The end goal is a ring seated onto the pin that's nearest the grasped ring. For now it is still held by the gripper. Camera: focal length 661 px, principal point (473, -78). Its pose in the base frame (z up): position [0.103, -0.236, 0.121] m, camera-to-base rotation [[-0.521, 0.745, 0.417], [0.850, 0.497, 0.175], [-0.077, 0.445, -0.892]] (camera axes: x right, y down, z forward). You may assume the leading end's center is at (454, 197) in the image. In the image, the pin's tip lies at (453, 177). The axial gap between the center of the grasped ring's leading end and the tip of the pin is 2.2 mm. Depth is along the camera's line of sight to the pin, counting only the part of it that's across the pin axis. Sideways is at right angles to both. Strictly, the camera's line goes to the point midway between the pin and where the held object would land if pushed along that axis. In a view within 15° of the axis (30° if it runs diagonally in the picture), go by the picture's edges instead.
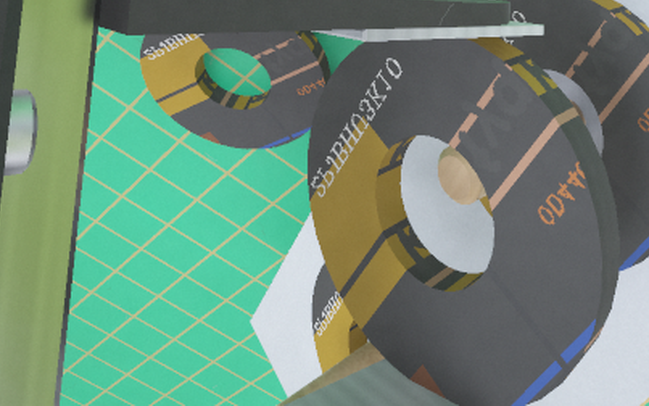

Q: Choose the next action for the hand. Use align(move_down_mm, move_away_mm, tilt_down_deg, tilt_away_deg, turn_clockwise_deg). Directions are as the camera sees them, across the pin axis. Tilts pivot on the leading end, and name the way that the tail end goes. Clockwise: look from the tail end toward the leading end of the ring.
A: align(-2.2, 1.2, -1, 5, 0)

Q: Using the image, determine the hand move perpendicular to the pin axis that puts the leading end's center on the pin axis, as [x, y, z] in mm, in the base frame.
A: [0.6, -1.8, -1.6]

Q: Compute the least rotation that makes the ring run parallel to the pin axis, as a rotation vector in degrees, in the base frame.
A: [3, 4, 3]

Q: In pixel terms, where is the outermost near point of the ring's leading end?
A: (588, 128)

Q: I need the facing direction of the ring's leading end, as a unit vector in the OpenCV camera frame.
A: [0.58, -0.02, 0.81]

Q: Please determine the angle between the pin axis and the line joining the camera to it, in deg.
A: 48°

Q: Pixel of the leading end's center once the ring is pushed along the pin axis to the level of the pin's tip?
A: (466, 191)

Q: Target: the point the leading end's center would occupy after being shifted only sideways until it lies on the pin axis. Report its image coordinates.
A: (441, 183)

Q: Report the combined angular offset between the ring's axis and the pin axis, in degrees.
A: 6°
